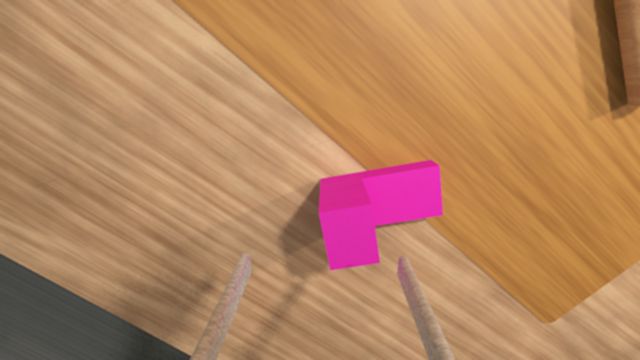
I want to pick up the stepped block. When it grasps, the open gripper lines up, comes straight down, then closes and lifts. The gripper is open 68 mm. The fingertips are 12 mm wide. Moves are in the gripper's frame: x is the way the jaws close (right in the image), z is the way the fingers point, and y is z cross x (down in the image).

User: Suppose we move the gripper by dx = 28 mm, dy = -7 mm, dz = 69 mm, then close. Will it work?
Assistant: Yes

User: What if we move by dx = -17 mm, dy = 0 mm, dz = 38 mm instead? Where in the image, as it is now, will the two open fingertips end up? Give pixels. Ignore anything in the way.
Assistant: (236, 226) and (352, 228)
